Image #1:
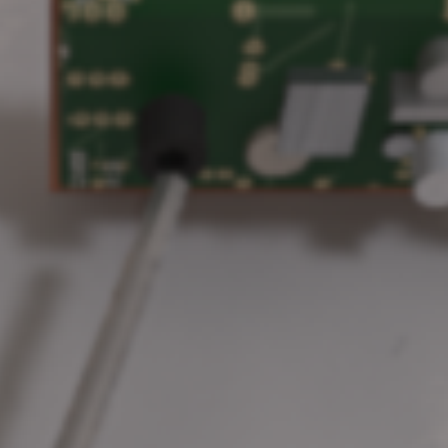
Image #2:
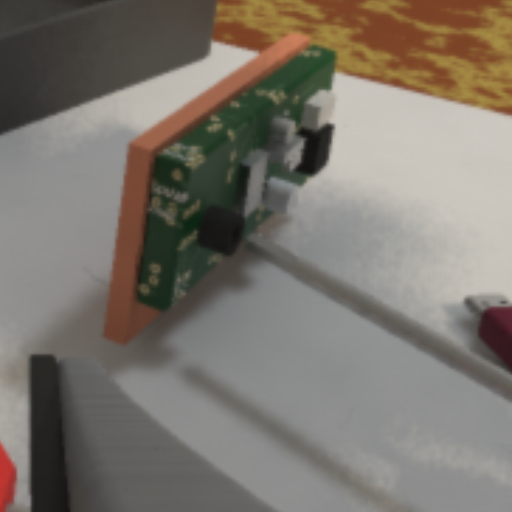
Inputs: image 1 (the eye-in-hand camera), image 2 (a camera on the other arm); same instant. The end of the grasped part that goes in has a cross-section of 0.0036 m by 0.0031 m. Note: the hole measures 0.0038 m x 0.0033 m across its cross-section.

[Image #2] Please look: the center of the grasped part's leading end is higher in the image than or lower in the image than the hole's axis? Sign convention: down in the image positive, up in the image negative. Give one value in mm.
0
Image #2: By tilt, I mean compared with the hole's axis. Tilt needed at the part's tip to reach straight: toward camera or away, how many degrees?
Toward, 17°
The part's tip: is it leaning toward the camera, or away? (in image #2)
away
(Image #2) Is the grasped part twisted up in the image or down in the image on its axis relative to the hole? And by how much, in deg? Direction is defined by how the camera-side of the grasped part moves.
Hard to tell from this view: probably between 28° up and 5° down. A closer look or another angle would help.
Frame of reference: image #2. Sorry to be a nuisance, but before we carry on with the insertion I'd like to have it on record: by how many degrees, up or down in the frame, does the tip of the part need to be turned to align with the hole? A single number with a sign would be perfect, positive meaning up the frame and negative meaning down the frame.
-9°
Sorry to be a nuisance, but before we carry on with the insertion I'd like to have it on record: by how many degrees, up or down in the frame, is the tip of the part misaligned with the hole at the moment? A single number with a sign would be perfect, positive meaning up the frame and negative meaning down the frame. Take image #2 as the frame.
+9°
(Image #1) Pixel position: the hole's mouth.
(172, 162)
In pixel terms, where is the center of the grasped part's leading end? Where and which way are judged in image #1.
(173, 183)
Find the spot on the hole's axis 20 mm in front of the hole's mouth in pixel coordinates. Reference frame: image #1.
(177, 330)
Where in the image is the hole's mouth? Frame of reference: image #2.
(235, 235)
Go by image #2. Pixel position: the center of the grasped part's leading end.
(250, 240)
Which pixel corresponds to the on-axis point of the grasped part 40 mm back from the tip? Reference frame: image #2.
(456, 357)
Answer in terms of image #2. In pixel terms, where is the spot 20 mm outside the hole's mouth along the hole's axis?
(351, 275)
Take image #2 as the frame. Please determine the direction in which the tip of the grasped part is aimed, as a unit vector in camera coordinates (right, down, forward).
[-0.64, -0.30, 0.71]
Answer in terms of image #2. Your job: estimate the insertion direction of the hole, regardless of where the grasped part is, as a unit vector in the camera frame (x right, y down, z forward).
[-0.85, -0.24, 0.46]
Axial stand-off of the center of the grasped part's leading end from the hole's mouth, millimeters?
3 mm
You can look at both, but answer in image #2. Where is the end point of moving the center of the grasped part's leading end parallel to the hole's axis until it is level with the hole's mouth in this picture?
(235, 235)
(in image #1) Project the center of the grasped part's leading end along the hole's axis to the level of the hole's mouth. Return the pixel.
(172, 162)
